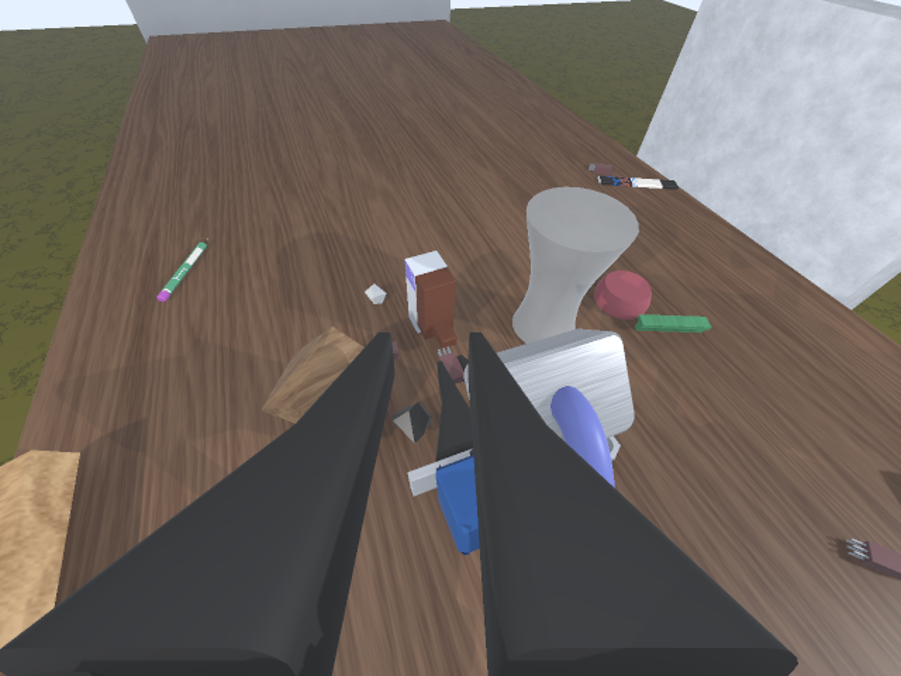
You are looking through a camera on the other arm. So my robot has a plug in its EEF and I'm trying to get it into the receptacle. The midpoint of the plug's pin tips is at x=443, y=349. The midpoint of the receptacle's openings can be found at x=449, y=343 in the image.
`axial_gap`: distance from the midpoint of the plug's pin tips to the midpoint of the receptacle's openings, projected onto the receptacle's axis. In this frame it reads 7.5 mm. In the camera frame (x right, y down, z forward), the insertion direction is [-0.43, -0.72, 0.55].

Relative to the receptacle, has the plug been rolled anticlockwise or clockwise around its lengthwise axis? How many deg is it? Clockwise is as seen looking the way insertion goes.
Unclear from this view: somewhere between 17.0° clockwise and 40.0° anticlockwise. I'd look again from closer, or from another side.
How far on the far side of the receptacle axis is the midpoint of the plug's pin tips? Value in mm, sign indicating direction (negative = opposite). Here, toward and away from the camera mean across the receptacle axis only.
-9
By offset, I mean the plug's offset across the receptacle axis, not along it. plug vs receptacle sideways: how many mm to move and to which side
6 mm, right
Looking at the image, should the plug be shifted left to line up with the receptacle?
No
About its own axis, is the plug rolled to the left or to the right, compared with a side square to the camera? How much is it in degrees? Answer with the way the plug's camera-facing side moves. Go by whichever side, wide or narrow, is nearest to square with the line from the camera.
Can't tell exactly from this view: probably between 16.0° left and 41.0° right. A closer look or another angle would help.
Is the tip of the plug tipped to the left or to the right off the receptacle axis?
Right
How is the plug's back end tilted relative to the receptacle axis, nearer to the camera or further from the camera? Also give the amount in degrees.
Further, 1.0°
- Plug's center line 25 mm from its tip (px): x=455, y=377
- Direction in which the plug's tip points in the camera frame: [-0.36, -0.76, 0.53]
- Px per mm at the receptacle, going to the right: 1.3
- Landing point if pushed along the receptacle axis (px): x=438, y=341
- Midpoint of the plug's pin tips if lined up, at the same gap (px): x=454, y=351
